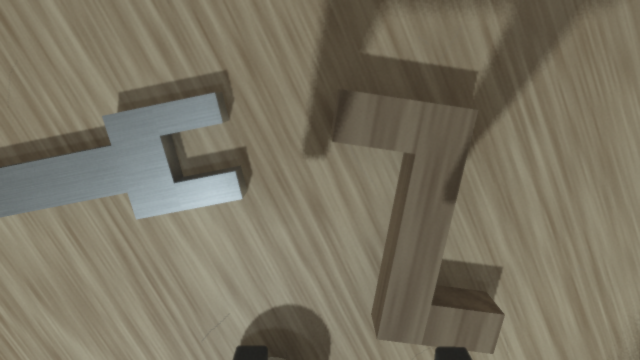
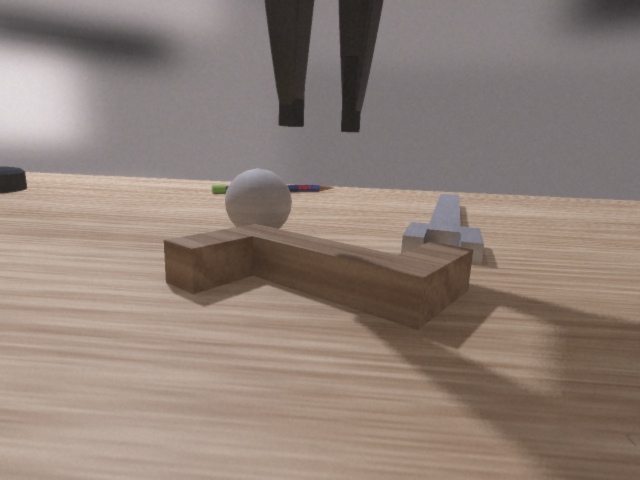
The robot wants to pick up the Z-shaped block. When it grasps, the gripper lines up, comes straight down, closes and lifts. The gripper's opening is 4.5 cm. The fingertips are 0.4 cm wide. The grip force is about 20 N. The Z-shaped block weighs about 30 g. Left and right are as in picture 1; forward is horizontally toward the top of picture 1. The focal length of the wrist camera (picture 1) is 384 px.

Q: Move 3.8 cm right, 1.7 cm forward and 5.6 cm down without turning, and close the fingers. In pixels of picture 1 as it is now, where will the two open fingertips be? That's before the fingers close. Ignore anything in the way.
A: (378, 223) and (489, 225)

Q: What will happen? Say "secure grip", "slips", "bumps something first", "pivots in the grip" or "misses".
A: secure grip
